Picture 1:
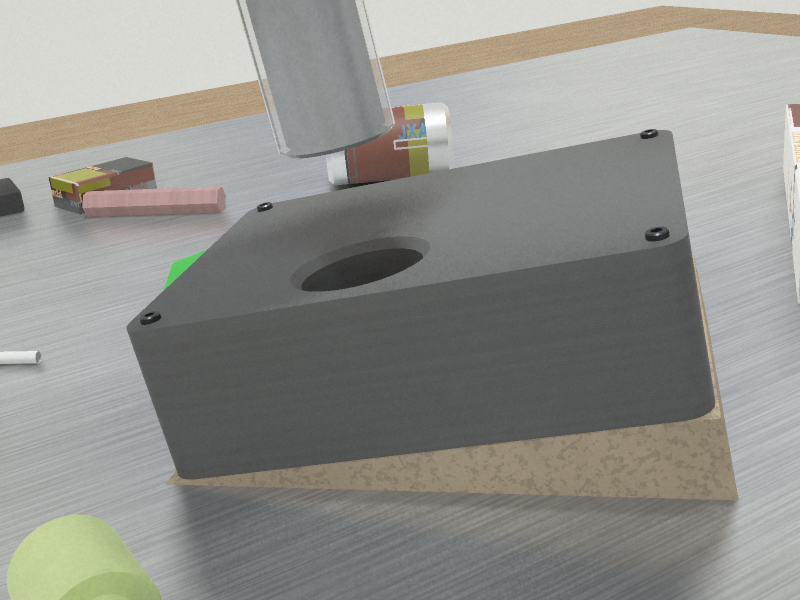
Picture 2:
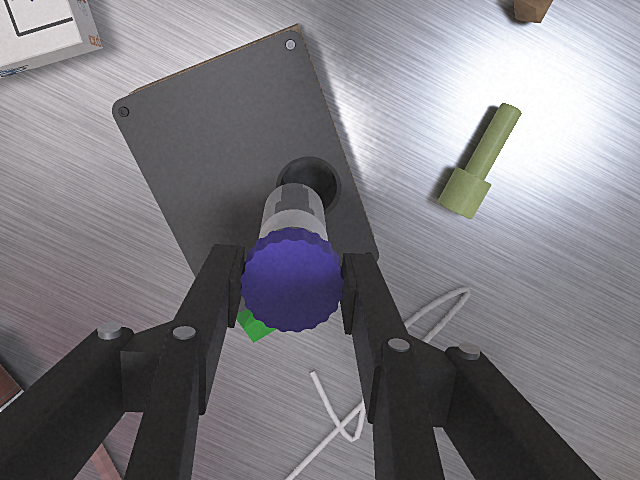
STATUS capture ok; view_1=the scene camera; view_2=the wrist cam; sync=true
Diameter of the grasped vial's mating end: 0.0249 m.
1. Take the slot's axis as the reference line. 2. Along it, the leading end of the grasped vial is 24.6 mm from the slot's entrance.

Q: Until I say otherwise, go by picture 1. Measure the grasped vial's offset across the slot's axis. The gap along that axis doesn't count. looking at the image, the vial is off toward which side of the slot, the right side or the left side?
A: the right side

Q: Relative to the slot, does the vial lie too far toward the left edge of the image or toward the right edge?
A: It lies too far toward the right edge.

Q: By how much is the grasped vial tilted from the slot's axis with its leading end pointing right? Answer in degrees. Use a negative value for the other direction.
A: 0.0

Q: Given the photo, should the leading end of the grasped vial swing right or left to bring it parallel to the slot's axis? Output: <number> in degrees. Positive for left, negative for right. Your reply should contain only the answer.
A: 0.0

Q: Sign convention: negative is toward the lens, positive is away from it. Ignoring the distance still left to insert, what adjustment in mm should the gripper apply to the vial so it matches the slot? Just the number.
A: -6.8

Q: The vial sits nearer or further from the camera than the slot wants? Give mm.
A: Further, 6.8 mm.
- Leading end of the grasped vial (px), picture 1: (337, 141)
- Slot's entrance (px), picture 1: (359, 262)
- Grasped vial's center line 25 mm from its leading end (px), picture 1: (306, 21)
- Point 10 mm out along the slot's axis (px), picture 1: (347, 217)
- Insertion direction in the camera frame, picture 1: [0.24, 0.91, 0.33]
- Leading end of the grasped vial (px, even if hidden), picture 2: (293, 211)
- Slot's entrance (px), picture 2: (308, 188)
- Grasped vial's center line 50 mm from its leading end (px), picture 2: (292, 258)
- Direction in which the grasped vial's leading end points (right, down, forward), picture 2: [-0.03, -0.38, 0.93]
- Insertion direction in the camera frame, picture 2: [-0.03, -0.38, 0.93]
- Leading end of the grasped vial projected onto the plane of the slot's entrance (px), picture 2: (294, 194)
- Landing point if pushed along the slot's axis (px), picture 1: (367, 251)

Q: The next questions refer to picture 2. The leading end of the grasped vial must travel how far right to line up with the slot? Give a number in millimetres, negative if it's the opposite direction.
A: 6.7

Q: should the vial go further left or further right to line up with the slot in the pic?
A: further right
